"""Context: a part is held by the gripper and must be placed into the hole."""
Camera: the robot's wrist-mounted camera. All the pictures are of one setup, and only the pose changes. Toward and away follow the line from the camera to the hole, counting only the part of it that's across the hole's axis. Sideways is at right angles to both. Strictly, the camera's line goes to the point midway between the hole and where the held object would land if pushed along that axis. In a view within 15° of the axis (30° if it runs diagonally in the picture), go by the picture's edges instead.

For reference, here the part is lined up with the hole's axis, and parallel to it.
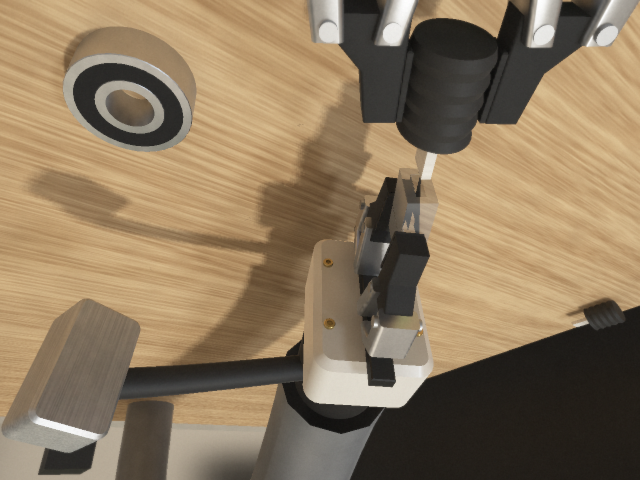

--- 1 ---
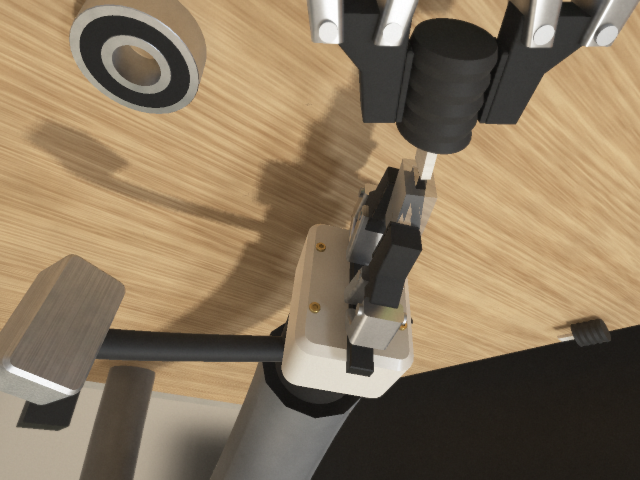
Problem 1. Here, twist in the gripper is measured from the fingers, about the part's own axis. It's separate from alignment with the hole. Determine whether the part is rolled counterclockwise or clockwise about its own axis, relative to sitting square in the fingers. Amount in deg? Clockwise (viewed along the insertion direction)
0°
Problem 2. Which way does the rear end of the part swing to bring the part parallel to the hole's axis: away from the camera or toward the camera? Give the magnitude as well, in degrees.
0°
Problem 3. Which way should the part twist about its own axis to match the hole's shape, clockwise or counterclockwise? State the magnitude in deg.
5° clockwise

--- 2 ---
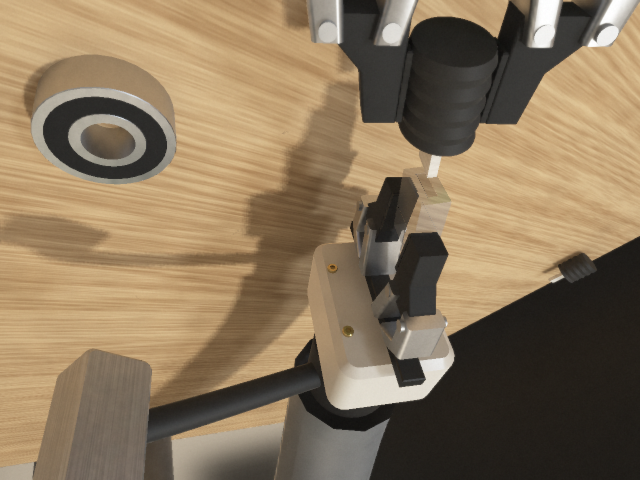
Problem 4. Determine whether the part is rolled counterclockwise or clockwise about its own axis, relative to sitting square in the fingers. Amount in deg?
4° counterclockwise
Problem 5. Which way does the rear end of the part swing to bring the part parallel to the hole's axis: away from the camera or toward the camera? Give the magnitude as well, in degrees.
3° away
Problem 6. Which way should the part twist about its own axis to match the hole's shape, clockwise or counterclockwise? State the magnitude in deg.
6° counterclockwise

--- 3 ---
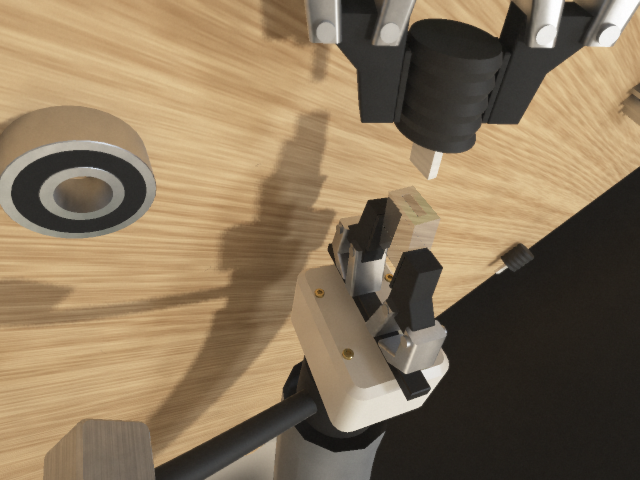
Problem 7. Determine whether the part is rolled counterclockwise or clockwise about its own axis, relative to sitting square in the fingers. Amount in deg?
21° counterclockwise
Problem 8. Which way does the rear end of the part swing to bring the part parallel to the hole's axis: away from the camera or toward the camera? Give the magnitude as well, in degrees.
0°
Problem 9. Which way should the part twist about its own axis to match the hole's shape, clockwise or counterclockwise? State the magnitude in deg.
0°
